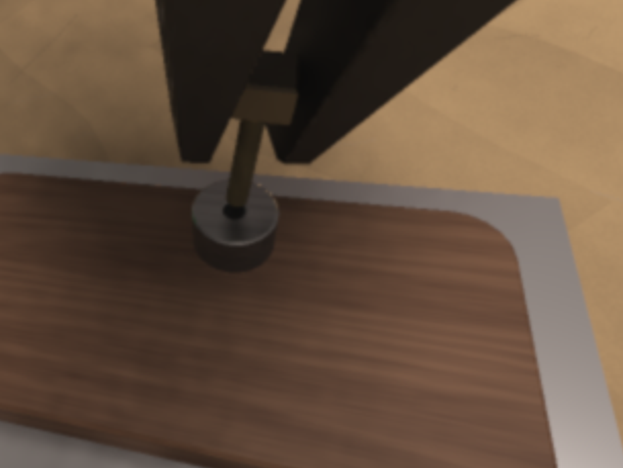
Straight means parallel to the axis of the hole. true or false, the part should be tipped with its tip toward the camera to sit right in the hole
false
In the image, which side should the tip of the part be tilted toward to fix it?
Right
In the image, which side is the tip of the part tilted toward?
Left
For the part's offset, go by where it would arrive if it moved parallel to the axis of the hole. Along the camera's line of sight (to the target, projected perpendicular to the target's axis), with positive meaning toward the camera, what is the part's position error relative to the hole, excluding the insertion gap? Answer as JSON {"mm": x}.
{"mm": 1}
